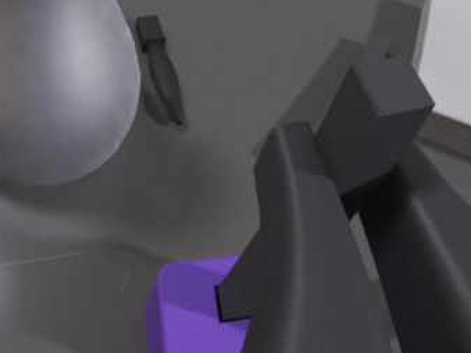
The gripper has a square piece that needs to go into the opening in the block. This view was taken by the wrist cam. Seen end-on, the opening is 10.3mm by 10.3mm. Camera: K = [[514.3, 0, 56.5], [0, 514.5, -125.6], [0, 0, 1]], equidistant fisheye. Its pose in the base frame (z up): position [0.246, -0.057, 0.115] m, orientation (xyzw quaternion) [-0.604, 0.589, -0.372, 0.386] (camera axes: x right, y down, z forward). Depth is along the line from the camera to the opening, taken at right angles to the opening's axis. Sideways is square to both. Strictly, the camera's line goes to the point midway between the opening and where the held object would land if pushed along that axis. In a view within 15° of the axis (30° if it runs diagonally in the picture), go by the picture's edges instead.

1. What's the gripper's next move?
It's lined up and straight, so guide it straight in.
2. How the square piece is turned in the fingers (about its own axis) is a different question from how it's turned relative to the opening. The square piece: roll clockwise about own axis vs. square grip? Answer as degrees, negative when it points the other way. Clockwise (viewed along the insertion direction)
0.0
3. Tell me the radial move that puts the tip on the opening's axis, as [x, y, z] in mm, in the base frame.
[0.0, 0.2, 0.0]
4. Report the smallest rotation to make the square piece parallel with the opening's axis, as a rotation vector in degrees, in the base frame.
[0, 0, 0]
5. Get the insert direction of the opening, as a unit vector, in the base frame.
[0.00, 0.00, -1.00]
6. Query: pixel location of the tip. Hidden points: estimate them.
[238, 300]
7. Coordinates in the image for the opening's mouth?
[237, 301]
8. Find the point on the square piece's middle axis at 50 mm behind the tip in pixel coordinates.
[317, 204]
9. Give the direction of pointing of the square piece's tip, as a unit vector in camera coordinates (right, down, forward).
[0.01, 0.90, 0.43]
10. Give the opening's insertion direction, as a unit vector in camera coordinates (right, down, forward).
[0.01, 0.90, 0.43]
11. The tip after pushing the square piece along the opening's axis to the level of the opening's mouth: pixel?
[238, 301]
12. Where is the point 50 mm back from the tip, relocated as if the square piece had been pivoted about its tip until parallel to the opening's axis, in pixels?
[317, 203]
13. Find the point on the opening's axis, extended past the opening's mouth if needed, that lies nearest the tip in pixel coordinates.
[237, 301]
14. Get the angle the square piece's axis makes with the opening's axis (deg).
0.2 degrees
